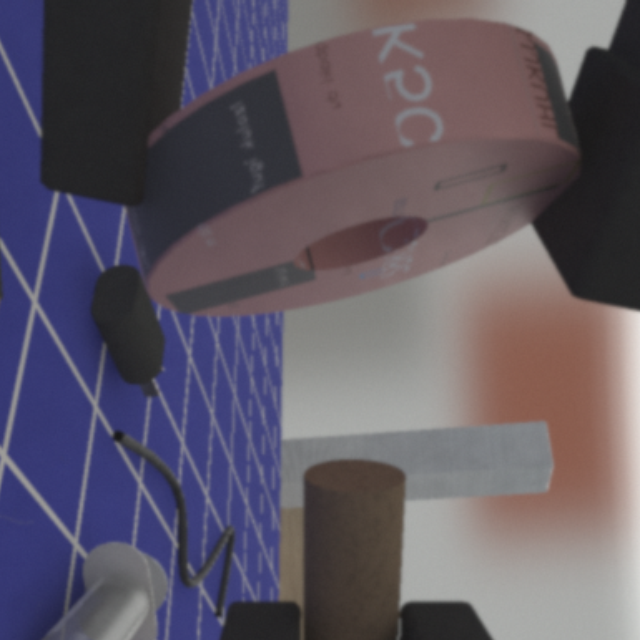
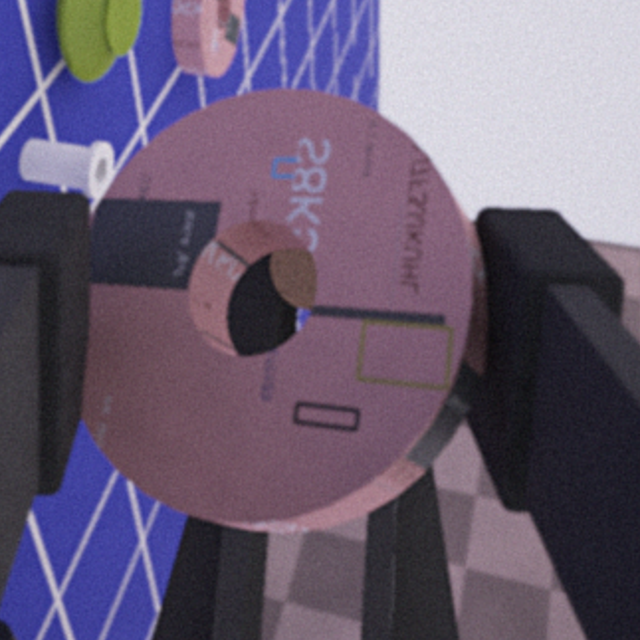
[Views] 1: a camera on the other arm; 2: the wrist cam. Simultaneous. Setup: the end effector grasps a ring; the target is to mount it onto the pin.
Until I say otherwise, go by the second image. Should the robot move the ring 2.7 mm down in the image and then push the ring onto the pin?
No. That move goes the wrong way. Tilt the ring's tail end 13.3 deg right and 21.4 deg down in the image, pivoting on its leading end. Shift the ring 2.7 mm up in the image. Then push it straight on.
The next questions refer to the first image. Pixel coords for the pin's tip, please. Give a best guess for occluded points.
x=354, y=474
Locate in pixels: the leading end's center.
x=360, y=244
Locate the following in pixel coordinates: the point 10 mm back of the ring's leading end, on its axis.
x=339, y=161
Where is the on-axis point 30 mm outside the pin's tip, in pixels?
x=361, y=233
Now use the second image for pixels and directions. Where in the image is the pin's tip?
x=313, y=266
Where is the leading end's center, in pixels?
x=285, y=310
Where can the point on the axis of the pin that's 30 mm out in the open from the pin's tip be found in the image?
x=286, y=289
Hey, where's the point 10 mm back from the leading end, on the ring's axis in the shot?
x=254, y=288
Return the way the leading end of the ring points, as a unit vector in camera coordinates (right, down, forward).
[0.40, 0.44, 0.81]
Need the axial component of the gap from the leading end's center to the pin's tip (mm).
28.9
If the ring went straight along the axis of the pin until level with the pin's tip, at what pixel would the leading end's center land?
x=311, y=284
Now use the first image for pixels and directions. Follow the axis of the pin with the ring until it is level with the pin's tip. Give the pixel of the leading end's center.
x=354, y=481
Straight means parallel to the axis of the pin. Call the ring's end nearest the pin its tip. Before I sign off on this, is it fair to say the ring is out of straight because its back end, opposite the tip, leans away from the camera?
Yes
